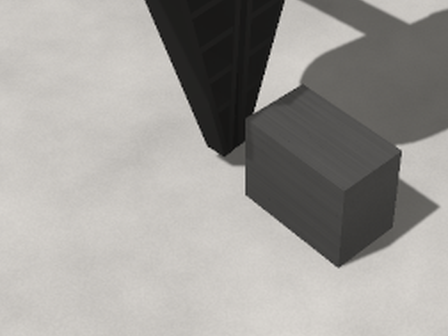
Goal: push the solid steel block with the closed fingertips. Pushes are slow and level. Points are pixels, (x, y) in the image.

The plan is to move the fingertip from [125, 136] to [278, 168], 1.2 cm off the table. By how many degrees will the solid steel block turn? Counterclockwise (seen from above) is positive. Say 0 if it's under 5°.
0
